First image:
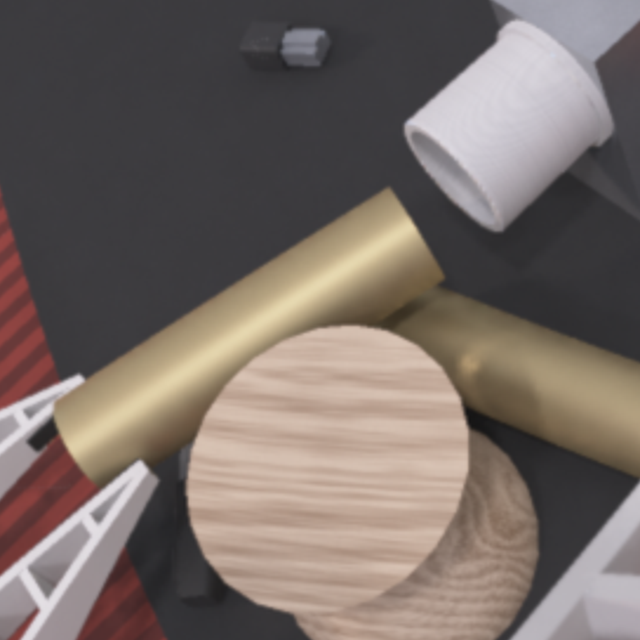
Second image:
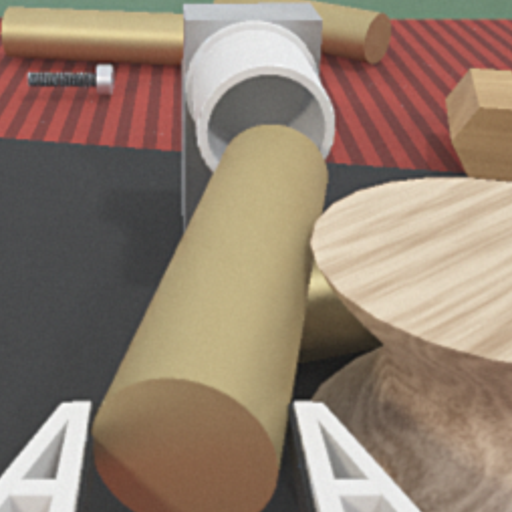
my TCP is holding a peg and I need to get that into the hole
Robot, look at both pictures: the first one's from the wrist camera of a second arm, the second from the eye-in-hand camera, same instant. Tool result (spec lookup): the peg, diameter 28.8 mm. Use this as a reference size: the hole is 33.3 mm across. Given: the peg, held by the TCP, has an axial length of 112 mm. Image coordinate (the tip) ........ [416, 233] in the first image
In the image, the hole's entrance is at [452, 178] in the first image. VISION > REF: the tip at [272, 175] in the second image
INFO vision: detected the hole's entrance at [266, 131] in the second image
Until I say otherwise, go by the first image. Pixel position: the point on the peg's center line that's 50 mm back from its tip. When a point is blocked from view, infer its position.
[264, 330]

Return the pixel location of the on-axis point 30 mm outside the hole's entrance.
[373, 253]

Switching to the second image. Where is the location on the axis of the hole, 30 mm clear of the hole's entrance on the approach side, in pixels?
[279, 173]

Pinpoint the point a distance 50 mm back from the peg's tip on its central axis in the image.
[244, 264]

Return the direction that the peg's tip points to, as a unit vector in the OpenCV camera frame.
[0.22, -0.39, 0.89]

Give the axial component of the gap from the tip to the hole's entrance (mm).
17 mm

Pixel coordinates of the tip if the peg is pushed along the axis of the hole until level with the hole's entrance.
[265, 152]

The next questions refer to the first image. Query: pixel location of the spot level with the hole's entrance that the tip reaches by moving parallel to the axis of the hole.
[459, 192]

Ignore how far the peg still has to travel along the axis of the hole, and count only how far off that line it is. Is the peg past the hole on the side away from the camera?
Yes

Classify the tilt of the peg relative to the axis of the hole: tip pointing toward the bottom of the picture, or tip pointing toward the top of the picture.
Down

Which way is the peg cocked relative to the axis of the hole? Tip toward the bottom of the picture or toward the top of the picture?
Down

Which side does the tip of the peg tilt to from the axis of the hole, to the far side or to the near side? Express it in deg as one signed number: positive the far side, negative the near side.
-9

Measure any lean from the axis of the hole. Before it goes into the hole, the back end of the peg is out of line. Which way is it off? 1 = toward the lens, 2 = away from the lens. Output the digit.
2
